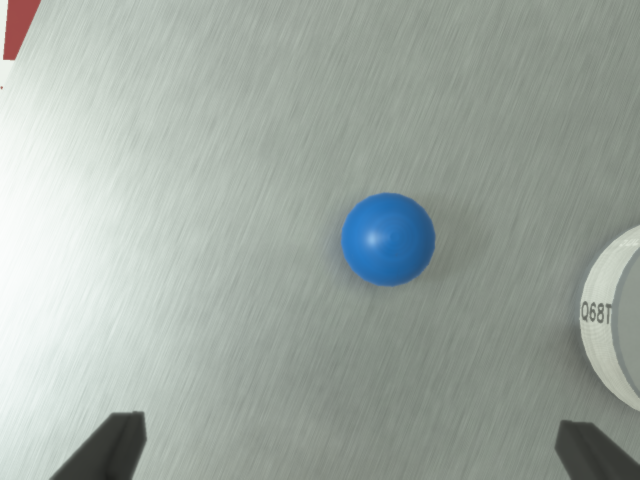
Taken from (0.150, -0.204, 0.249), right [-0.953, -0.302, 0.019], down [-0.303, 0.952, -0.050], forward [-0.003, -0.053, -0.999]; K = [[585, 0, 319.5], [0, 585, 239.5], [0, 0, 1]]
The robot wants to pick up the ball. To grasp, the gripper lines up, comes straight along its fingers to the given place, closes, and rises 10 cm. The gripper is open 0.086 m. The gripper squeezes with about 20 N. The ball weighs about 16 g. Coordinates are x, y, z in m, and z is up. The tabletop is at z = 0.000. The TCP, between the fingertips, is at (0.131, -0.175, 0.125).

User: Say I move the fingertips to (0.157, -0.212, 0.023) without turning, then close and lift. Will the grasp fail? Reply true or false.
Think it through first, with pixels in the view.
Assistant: Open fingertips: (184, 242) and (407, 247)
Their height above the table: 0.023 m
Way in: a finger hits the ball at (413, 260).
Answer: true

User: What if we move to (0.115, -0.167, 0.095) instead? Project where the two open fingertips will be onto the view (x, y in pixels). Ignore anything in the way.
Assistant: (227, 443) and (557, 450)

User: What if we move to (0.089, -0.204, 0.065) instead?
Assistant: (356, 325) and (628, 332)
